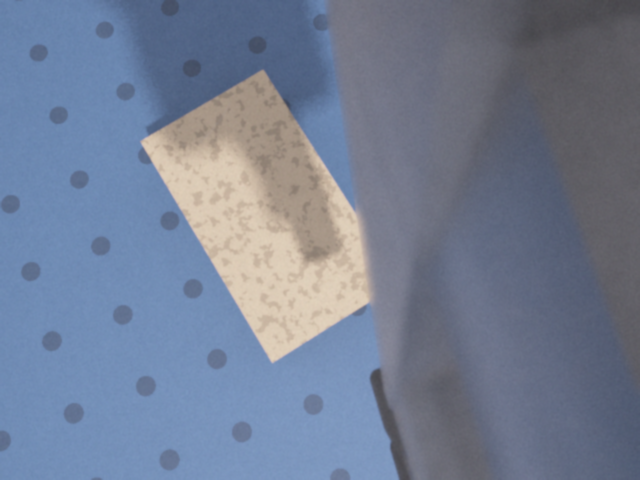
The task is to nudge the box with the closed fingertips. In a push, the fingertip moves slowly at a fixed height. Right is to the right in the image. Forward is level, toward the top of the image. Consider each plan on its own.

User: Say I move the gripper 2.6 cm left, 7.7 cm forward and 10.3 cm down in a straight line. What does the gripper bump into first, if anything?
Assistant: The box

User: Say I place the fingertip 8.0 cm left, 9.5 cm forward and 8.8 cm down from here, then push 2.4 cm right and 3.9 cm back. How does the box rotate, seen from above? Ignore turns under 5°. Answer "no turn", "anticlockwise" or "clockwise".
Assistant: anticlockwise

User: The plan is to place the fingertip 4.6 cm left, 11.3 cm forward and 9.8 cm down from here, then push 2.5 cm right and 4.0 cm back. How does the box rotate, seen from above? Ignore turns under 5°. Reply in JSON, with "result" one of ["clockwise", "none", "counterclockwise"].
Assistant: {"result": "clockwise"}

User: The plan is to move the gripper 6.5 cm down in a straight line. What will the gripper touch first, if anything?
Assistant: Nothing

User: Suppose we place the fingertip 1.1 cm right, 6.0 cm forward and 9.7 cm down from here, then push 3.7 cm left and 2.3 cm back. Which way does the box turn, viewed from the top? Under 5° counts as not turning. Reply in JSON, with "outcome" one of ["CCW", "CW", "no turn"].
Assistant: {"outcome": "CW"}

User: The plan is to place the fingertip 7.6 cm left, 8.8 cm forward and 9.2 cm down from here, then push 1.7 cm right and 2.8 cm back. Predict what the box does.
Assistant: It slides, and turns counterclockwise by about 15° (seen from above).

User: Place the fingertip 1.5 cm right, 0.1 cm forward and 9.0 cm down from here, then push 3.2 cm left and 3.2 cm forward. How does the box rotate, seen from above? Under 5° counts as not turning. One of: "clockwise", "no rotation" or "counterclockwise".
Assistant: no rotation

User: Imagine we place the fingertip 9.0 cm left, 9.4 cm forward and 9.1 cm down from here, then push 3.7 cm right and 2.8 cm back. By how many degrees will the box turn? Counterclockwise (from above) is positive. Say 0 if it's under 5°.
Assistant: 0
